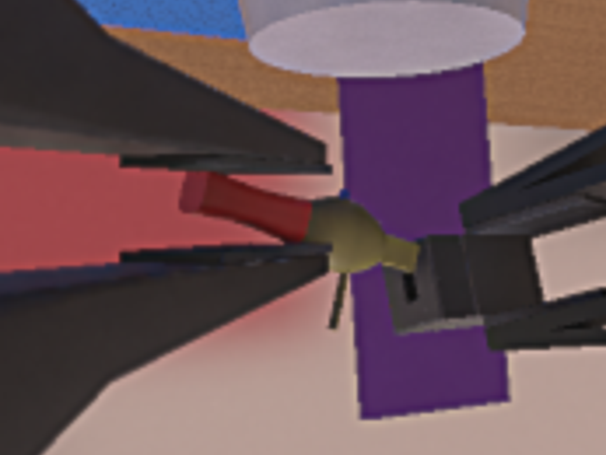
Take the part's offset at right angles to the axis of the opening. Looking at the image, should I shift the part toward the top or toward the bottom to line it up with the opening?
Shift it toward the bottom of the image.
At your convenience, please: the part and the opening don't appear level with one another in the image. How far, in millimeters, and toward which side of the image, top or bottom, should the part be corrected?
Toward the bottom, 3.7 mm
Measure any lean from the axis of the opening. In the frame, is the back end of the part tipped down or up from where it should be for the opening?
up
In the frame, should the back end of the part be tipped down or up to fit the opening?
down
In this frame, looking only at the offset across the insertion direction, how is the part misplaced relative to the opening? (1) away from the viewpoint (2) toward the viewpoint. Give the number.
2
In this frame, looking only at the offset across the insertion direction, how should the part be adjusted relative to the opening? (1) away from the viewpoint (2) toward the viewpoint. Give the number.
1
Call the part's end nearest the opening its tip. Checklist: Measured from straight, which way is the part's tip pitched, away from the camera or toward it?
The tip is pitched 4° toward the camera.
